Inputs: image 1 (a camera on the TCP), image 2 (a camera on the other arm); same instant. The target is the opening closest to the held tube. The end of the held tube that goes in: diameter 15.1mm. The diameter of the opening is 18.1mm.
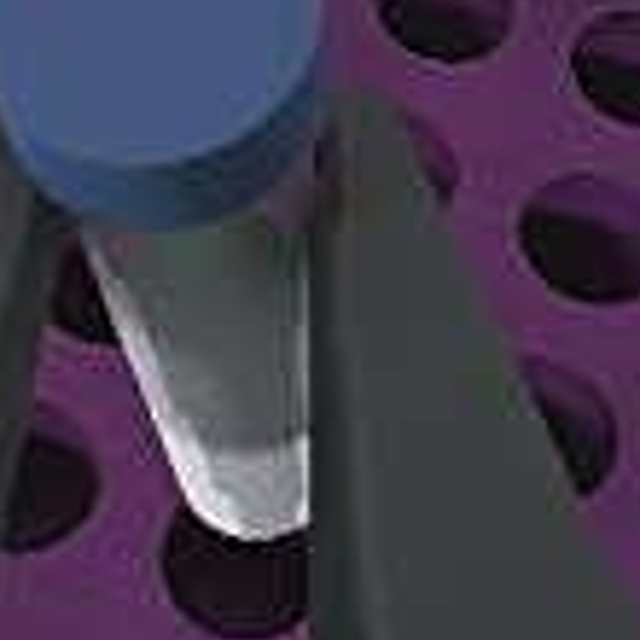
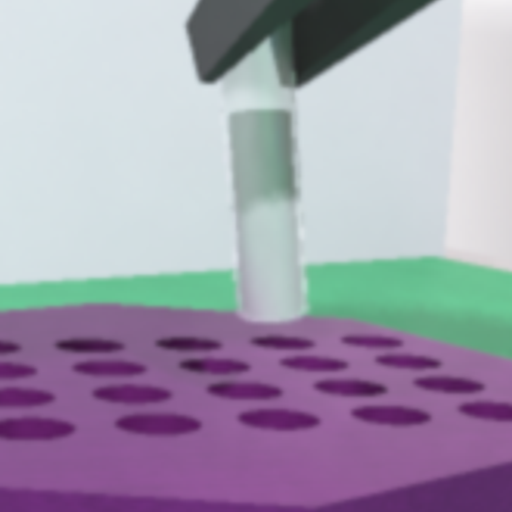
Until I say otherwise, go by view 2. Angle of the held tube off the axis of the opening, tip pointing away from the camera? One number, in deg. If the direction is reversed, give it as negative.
7
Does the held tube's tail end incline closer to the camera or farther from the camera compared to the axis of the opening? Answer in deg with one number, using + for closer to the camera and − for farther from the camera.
7
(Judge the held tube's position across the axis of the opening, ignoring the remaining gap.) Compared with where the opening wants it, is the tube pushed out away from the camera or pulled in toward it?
Pushed out
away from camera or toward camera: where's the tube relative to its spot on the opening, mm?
away from camera, 2.2 mm
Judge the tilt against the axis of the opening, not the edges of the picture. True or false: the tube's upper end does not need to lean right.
false
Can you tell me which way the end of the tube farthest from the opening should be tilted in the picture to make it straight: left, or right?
Right
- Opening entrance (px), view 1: (244,559)
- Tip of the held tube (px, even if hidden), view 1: (257,463)
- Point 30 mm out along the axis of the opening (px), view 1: (269,467)
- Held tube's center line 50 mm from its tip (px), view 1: (201,236)
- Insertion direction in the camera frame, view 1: [-0.04, 0.46, 0.89]
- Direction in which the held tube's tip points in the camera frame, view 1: [0.12, 0.44, 0.89]
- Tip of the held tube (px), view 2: (273,315)
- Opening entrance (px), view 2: (278,419)
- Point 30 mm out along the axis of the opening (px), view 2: (285,280)
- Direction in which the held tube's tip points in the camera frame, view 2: [0.03, 0.93, 0.36]
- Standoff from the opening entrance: 22.2 mm
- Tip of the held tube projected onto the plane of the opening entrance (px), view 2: (268,416)
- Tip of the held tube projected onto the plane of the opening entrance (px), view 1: (240,530)
